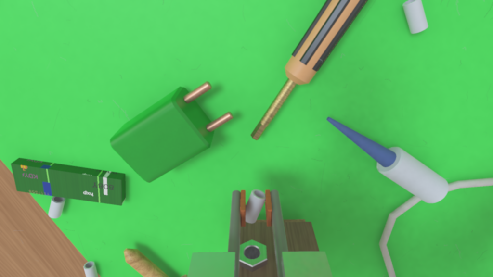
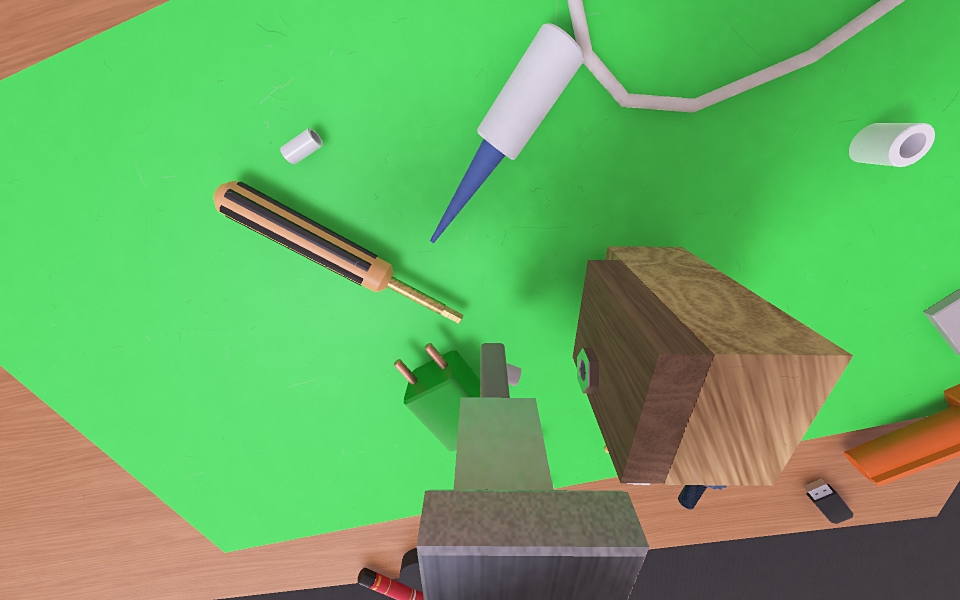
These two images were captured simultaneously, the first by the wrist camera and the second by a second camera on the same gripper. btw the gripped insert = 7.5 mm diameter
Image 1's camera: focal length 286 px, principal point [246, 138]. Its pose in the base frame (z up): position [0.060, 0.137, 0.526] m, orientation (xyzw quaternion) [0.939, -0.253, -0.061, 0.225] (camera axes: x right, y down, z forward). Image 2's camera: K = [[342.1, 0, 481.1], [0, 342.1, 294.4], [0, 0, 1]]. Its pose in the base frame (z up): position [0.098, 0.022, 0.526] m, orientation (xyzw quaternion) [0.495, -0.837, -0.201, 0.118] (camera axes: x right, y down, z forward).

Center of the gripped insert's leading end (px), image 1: [248, 217]
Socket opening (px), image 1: [252, 252]
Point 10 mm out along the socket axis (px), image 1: [252, 238]
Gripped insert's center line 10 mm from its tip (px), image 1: [256, 201]
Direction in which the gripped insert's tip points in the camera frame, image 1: [-0.34, 0.87, 0.36]
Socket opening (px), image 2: [582, 370]
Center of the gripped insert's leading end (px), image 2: [517, 376]
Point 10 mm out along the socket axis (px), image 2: [557, 370]
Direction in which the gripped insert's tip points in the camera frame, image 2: [0.93, 0.35, 0.10]
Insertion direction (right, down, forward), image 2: [1.00, 0.01, 0.00]
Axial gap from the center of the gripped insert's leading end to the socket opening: 25.9 mm
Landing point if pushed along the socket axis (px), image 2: [583, 377]
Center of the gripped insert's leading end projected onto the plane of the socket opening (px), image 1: [249, 255]

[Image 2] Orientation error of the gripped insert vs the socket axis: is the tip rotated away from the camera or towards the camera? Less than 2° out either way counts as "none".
Away

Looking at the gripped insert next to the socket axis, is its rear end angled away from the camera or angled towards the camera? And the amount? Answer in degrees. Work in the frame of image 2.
Towards, 11°

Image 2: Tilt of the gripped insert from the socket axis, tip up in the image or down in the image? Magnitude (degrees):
Down, 18°

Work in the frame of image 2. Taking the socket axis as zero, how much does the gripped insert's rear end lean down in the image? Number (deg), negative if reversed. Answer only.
-18

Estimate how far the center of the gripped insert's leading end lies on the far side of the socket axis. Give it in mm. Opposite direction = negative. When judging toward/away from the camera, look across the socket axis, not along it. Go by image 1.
-2.3

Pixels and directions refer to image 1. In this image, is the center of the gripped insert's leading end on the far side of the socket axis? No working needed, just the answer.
No

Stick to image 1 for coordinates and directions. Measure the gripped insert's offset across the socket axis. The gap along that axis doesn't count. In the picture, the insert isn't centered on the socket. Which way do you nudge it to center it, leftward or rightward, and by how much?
Rightward, 1.5 mm
